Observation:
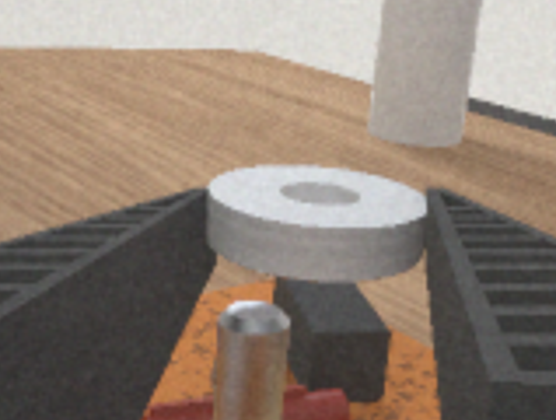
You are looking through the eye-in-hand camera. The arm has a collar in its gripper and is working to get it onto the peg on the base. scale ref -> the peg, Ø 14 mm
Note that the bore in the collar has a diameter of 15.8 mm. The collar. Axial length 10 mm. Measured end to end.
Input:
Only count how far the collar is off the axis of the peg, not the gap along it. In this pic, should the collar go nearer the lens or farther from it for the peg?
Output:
Nearer
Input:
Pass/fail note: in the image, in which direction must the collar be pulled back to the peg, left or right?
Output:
Left
